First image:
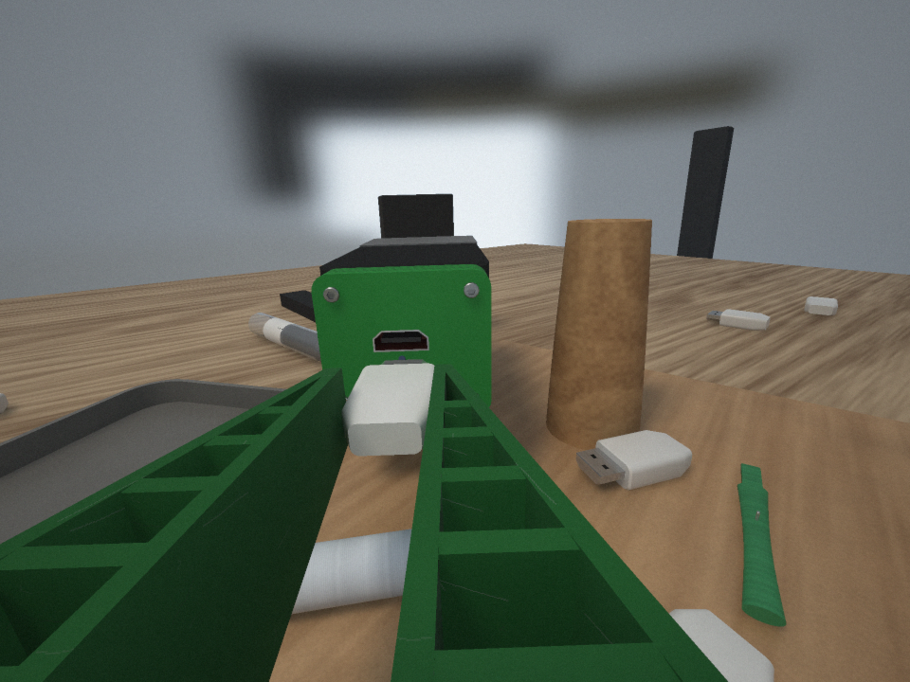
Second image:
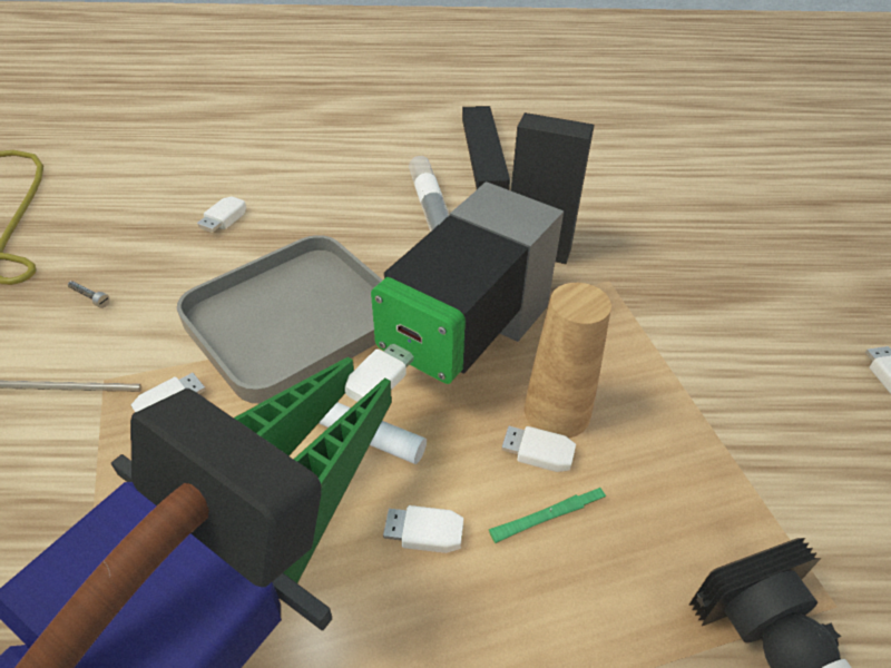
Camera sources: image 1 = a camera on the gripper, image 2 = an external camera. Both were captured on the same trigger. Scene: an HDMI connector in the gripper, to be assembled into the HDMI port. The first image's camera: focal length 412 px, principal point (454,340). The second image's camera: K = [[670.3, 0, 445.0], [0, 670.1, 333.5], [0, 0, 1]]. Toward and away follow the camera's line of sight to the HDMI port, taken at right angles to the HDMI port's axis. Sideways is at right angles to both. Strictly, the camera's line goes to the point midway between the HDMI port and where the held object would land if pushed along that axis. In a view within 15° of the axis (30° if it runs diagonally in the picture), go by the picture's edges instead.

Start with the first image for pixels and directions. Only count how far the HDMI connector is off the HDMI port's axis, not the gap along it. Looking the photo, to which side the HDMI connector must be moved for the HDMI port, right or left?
Left

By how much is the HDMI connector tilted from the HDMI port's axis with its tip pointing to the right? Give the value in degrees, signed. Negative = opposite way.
0

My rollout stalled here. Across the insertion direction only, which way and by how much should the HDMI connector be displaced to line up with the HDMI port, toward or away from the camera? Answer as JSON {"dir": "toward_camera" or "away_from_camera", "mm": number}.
{"dir": "toward_camera", "mm": 4.0}
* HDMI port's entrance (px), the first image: (400,340)
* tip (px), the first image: (404,367)
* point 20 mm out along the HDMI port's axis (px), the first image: (391,367)
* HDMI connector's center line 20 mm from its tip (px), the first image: (395,401)
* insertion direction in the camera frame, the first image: [-0.02, -0.32, 0.95]
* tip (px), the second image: (402,350)
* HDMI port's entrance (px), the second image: (409,332)
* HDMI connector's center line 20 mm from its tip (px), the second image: (377,376)
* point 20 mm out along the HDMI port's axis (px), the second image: (384,357)
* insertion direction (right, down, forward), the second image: [0.56, -0.59, 0.58]
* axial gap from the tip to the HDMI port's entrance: 8.1 mm
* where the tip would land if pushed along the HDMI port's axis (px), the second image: (412,341)
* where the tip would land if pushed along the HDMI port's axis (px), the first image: (407,356)

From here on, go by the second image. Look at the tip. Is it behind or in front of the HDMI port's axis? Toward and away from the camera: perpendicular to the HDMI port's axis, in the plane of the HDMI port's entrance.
behind
